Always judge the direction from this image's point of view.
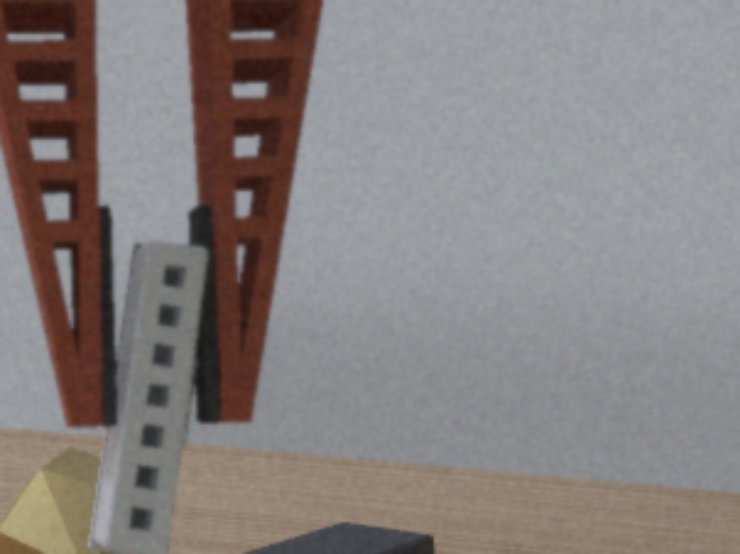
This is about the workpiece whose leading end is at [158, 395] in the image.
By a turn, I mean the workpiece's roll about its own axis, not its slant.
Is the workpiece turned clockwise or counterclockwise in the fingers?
clockwise
